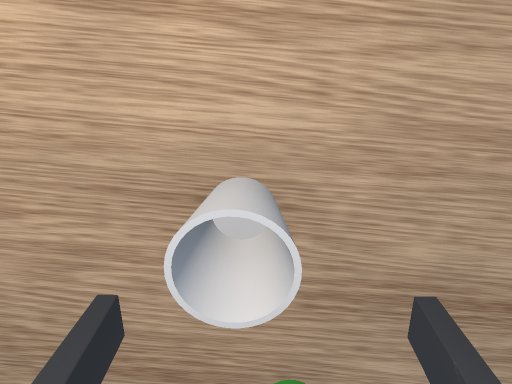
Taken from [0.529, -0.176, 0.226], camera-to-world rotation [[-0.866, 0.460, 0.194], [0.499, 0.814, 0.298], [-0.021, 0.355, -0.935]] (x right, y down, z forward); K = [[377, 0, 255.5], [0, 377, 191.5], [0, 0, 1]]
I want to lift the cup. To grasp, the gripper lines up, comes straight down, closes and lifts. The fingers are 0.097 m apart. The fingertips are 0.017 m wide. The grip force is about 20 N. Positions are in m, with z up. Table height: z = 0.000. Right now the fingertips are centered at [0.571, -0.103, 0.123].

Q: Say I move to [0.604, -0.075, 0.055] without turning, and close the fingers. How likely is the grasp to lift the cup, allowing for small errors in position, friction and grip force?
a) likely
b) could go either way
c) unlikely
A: b

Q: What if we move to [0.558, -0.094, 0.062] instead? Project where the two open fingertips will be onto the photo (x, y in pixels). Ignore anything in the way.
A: [197, 236] and [397, 237]

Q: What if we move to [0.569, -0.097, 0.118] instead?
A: [139, 317] and [415, 319]
